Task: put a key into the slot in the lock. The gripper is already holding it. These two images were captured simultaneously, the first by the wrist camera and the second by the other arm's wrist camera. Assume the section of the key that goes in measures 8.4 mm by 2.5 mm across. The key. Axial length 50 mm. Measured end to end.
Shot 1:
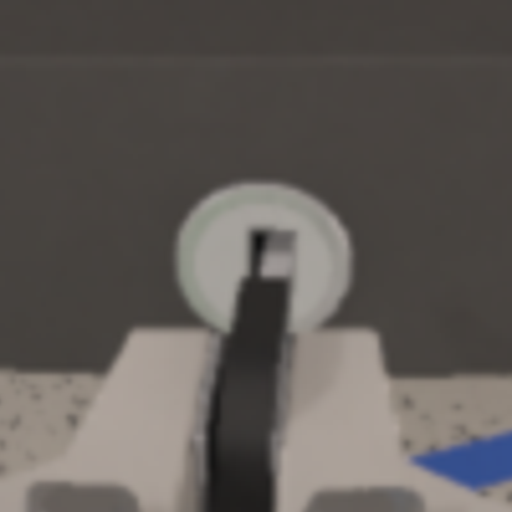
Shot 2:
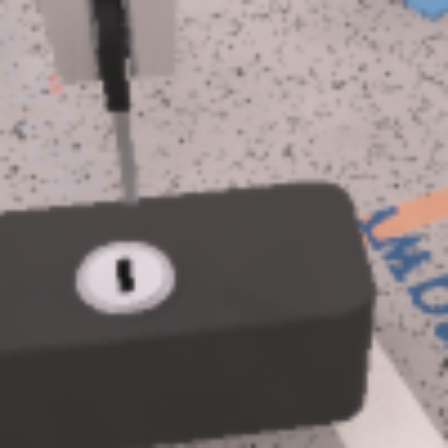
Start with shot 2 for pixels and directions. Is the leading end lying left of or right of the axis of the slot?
Right
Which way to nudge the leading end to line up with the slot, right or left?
Left
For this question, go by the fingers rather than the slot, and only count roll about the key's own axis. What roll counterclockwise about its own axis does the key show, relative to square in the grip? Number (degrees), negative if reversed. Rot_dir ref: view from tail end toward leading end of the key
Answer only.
-3
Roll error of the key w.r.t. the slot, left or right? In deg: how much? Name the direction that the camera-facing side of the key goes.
Left, 3°
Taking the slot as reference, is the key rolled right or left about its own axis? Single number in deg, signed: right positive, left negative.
-3
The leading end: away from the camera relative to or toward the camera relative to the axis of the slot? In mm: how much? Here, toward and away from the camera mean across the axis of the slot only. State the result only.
Away, 8 mm
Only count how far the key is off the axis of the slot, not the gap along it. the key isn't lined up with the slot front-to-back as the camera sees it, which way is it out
back, away from the camera
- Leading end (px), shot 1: (283, 241)
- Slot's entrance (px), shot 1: (262, 266)
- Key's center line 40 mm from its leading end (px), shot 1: (252, 463)
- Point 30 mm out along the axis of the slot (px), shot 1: (240, 411)
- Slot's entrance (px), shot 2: (125, 275)
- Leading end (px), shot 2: (132, 199)
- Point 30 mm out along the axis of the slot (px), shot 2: (109, 155)
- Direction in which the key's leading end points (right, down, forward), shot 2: [-0.03, 0.63, 0.78]
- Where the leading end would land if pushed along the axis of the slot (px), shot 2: (137, 243)
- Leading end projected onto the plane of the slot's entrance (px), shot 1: (289, 195)
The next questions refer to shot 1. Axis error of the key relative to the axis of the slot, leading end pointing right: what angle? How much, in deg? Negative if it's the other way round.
0
